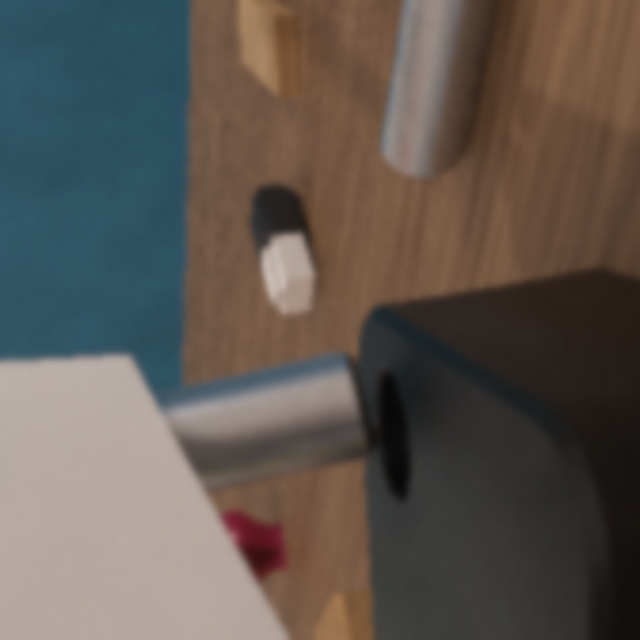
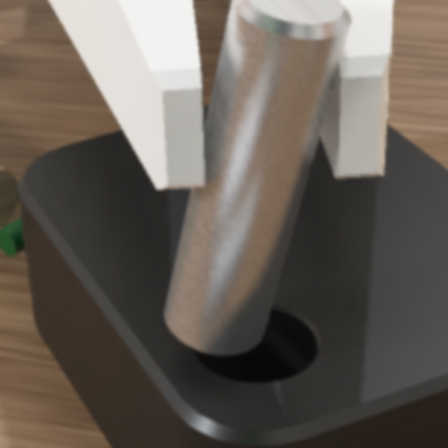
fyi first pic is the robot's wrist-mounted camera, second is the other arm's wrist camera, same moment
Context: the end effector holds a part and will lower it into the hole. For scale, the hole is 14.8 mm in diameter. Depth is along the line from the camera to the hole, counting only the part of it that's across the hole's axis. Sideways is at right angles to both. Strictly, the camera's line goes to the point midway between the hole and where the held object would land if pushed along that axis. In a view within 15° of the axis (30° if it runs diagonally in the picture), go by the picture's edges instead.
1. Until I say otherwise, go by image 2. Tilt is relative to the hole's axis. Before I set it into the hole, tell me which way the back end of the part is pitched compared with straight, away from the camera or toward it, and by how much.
Toward the camera by 3°

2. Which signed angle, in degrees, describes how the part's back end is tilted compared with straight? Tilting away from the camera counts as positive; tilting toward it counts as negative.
-3°

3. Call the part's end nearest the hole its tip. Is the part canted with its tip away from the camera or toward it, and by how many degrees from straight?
Tip away from the camera, 3°

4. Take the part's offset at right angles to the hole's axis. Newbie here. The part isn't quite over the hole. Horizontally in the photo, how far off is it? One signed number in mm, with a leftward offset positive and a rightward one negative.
+5.1 mm

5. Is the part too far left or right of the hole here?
left

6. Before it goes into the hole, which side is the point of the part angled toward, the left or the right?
It's angled toward the left.
